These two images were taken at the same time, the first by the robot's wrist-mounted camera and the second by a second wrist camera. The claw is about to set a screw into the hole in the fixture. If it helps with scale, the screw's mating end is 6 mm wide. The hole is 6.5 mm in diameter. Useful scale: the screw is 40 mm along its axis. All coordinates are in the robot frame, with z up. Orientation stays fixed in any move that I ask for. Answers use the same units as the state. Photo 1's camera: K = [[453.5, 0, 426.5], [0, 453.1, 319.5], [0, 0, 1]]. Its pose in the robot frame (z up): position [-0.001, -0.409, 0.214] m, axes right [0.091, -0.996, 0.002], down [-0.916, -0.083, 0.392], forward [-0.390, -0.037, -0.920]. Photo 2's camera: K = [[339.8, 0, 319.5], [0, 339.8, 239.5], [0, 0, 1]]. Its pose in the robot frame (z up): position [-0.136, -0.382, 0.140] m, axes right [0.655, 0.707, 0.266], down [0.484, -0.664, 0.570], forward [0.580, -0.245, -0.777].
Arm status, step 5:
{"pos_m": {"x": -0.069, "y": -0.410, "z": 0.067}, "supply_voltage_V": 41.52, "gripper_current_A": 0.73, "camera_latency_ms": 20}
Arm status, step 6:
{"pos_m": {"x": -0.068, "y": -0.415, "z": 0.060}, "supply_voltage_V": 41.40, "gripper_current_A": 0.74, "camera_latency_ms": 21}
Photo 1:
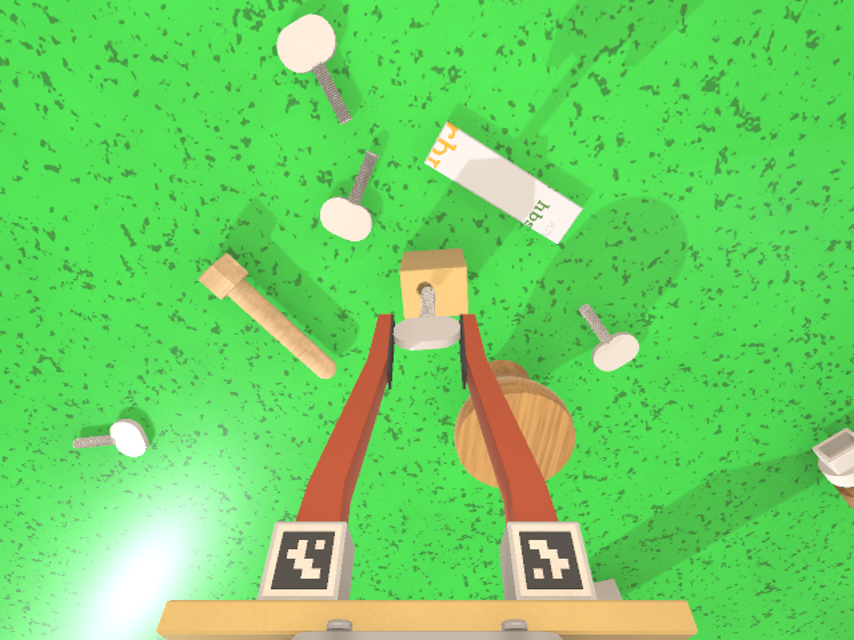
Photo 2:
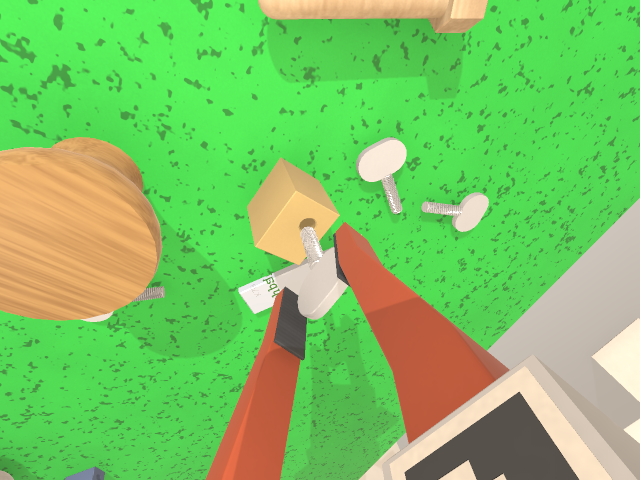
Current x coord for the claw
-0.068 m

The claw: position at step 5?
{"x": -0.069, "y": -0.410, "z": 0.067}
